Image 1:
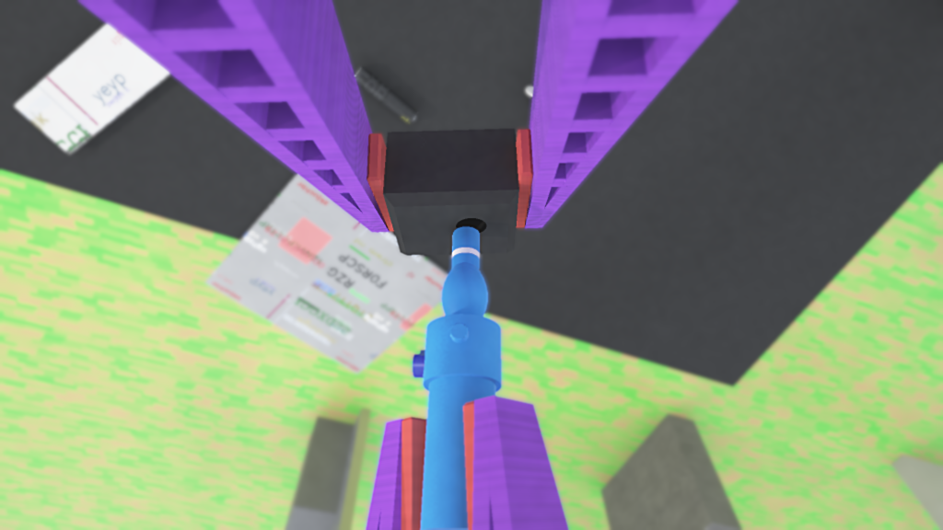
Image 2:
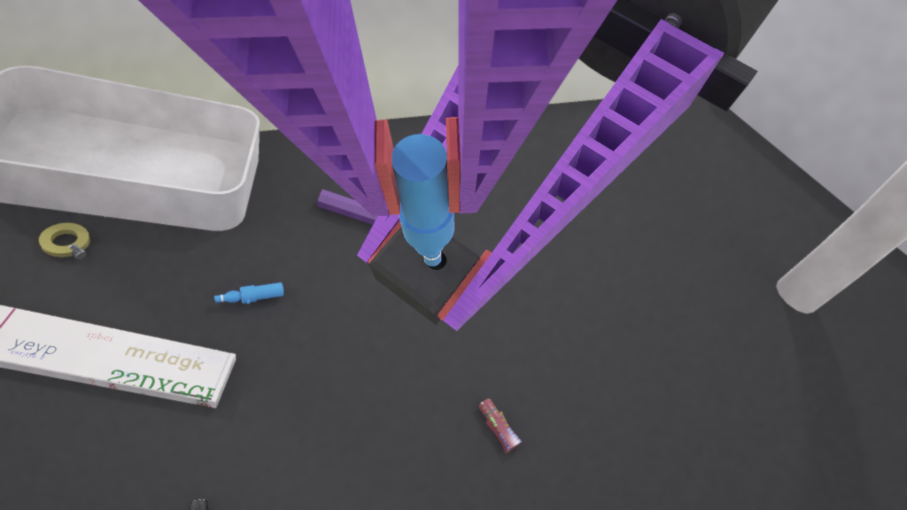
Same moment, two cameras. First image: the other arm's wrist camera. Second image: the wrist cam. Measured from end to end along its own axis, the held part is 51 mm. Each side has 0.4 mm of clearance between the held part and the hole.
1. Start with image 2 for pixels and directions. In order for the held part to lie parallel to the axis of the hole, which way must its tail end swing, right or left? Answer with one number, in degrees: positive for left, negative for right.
0
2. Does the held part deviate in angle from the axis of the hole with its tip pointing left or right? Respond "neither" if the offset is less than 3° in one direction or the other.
neither
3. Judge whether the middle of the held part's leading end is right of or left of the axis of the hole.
left
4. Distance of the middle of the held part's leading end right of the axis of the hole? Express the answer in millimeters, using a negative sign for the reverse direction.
-1.0
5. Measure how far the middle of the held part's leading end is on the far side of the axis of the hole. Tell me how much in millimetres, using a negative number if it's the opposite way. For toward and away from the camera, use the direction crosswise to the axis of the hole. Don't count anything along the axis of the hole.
+0.3
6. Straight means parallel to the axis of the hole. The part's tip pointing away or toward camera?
toward
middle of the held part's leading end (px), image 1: [466, 233]
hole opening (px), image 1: [471, 226]
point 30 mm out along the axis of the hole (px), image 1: [474, 381]
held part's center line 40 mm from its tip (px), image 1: [460, 452]
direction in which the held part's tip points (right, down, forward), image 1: [0.01, -0.87, 0.50]
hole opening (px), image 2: [436, 260]
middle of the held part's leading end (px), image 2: [432, 258]
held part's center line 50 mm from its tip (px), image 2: [419, 160]
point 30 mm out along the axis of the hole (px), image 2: [431, 216]
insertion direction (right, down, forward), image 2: [0.00, 0.35, 0.94]
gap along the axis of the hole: 1.3 mm
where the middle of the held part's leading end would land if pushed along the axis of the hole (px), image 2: [432, 259]
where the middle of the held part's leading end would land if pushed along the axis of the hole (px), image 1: [466, 227]
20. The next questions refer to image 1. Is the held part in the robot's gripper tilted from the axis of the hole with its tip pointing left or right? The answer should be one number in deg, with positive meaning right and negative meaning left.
+2
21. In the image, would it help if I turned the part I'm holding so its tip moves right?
No
